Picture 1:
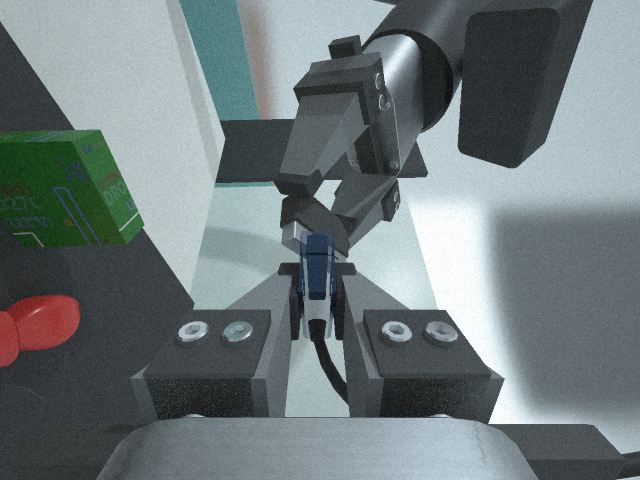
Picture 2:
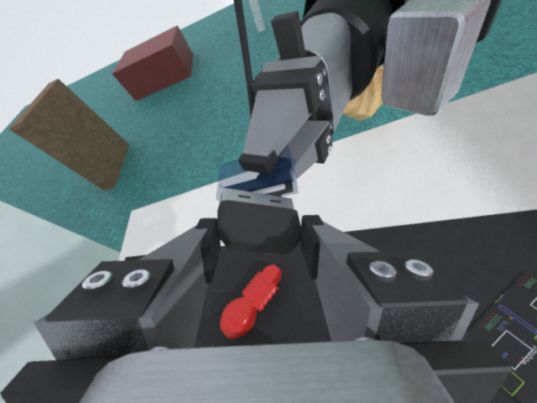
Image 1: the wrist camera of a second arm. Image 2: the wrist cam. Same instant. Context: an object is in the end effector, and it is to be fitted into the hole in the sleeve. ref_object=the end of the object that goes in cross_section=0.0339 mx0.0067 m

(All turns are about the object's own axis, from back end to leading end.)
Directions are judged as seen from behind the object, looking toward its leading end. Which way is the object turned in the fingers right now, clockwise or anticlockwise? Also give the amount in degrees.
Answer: Clockwise, 19 deg
